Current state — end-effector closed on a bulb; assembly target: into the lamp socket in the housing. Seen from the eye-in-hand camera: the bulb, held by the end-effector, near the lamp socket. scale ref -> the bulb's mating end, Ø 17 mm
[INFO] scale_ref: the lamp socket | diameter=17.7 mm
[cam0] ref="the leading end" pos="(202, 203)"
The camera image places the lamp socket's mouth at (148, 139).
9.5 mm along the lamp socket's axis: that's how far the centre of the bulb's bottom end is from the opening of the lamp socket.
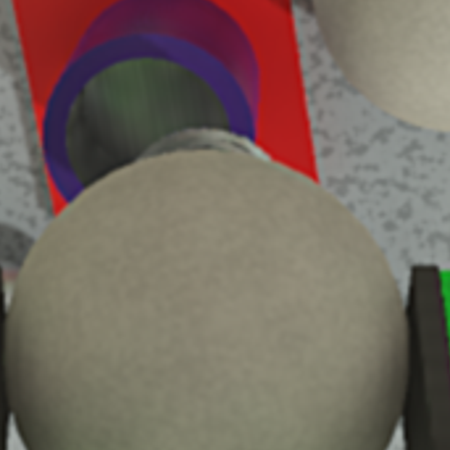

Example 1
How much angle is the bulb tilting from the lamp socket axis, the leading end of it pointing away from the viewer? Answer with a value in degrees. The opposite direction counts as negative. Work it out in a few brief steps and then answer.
Leading end at (202, 203)
50 mm back along its center line: (207, 422)
If it were straight, that would be at (171, 395)
The difference has a component of 19.8 px away from the viewer
At about 12.24 px/mm, that's 19.8 / 12.24 = 1.6 mm
Its back end leans asin(1.6 / 50) = 2° that way, so its leading end points toward the viewer
Answer: -2
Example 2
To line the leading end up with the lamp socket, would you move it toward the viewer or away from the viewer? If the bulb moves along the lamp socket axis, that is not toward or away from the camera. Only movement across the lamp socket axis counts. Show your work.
Leading end at (202, 203), lamp socket at (148, 139)
Gap along the axis ≈ 9.5 mm
Pushed straight in, it lands at (206, 178)
Its miss has a component of 24.3 px away from the viewer
Scale that way ≈ 9.04 px/mm
Offset = 24.3 / 9.04 = 2.7 mm
Answer: Toward
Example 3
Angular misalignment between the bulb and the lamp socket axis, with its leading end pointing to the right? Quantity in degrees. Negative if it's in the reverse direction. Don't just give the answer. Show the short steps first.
Leading end at (202, 203)
50 mm back along its center line: (207, 422)
If it were straight, that would be at (171, 395)
The difference has a component of 41.6 px to the right
At about 13.27 px/mm, that's 41.6 / 13.27 = 3.1 mm
Its back end leans asin(3.1 / 50) = 4° that way, so its leading end points to the left
Answer: -4
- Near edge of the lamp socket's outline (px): (165, 60)
